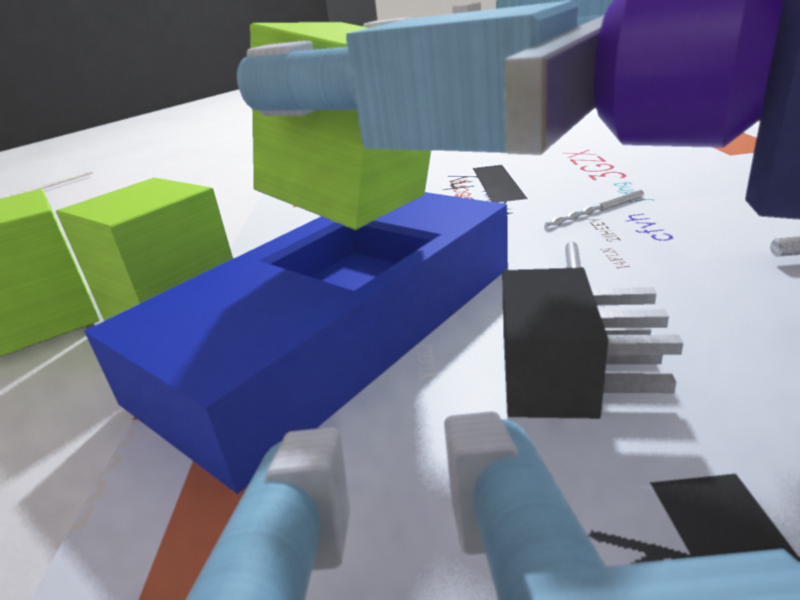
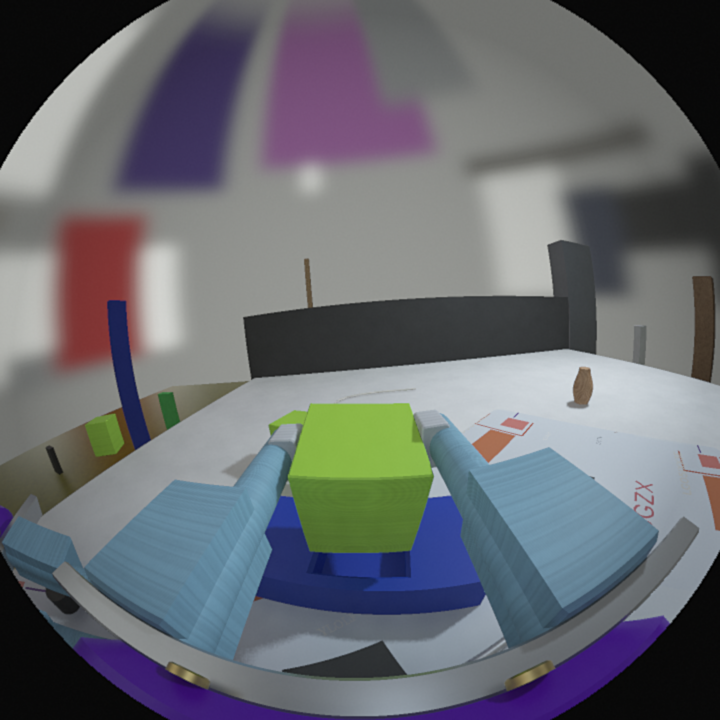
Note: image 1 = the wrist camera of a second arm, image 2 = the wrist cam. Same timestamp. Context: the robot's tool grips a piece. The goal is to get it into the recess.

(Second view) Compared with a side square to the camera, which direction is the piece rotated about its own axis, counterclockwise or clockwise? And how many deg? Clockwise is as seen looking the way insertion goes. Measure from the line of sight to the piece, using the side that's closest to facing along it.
Counterclockwise, 1°

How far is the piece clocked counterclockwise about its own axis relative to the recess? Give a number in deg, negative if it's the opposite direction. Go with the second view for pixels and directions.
+7

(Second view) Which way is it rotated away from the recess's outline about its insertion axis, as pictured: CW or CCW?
CCW

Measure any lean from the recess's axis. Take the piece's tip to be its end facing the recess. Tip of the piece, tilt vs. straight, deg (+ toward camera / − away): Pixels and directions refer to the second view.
-13°

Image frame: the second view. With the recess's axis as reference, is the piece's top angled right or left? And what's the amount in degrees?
Right, 4°

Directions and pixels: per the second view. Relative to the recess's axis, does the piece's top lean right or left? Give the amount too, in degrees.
Right, 4°
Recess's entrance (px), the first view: [350, 247]
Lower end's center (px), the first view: [342, 193]
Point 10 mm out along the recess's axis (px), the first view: [346, 220]
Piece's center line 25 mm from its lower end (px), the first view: [347, 115]
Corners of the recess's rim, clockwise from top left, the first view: [266, 259], [348, 217], [433, 235], [353, 286]
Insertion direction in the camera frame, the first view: [0.11, 0.87, 0.48]
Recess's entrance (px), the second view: [362, 541]
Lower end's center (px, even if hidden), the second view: [360, 515]
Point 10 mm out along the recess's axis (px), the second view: [360, 528]
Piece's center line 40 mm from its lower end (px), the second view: [360, 450]
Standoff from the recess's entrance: 19 mm
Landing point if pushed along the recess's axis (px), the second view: [363, 541]
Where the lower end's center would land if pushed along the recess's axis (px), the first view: [351, 246]
